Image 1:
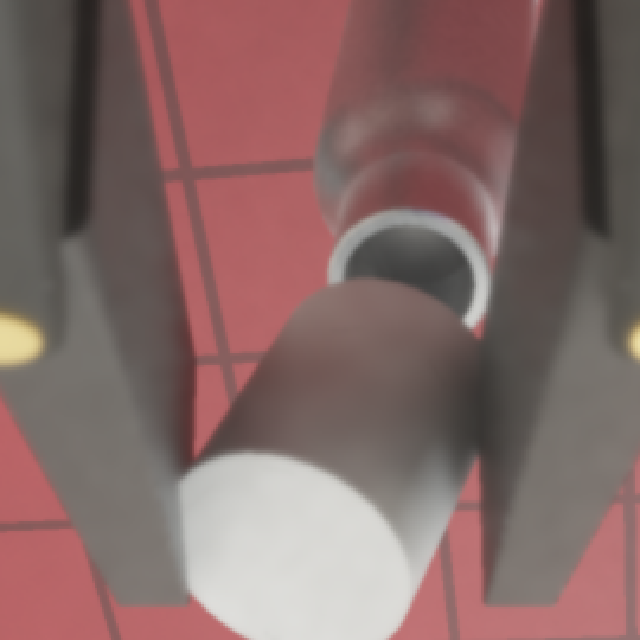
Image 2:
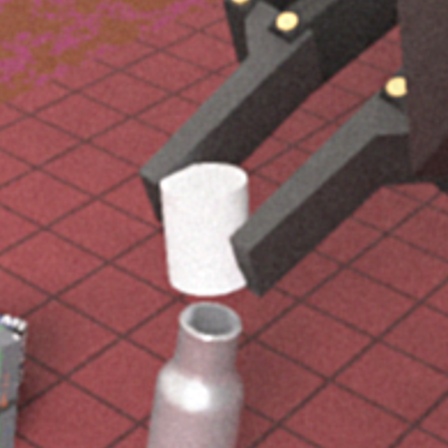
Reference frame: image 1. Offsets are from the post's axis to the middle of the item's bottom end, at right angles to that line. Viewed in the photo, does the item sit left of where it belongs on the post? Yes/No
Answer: Yes
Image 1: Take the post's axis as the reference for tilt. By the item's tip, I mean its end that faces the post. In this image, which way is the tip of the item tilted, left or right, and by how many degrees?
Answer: Right, 13.4 degrees
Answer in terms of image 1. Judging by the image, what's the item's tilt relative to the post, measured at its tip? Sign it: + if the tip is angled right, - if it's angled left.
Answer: 13.4°
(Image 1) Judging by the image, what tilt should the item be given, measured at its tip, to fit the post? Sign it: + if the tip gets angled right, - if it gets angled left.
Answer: -13.4°
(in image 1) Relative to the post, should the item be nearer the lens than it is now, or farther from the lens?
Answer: Nearer
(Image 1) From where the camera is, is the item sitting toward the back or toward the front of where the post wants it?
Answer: back
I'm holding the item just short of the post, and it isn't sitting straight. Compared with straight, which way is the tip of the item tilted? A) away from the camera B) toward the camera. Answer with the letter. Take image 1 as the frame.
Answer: B
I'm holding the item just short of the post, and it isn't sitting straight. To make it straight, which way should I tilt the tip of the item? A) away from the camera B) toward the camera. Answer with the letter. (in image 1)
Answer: A
